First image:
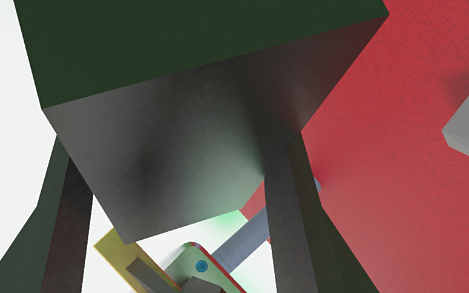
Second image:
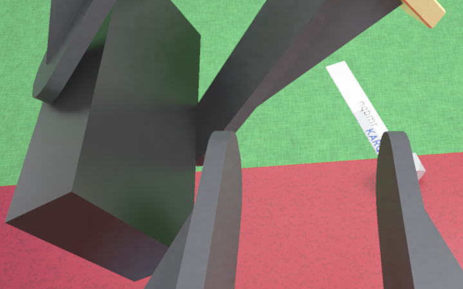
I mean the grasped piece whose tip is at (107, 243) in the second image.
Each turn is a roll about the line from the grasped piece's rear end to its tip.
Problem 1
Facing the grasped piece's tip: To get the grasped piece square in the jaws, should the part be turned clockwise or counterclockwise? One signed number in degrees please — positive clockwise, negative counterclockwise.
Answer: -17.9
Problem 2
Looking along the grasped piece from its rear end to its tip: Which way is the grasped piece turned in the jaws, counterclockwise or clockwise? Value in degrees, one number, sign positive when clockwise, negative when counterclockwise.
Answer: -17.9
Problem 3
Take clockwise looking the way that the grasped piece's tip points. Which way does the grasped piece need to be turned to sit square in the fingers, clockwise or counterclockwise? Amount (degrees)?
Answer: 17.9° clockwise
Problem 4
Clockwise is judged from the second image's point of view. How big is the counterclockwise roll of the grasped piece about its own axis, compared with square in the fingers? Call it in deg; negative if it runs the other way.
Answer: -17.9
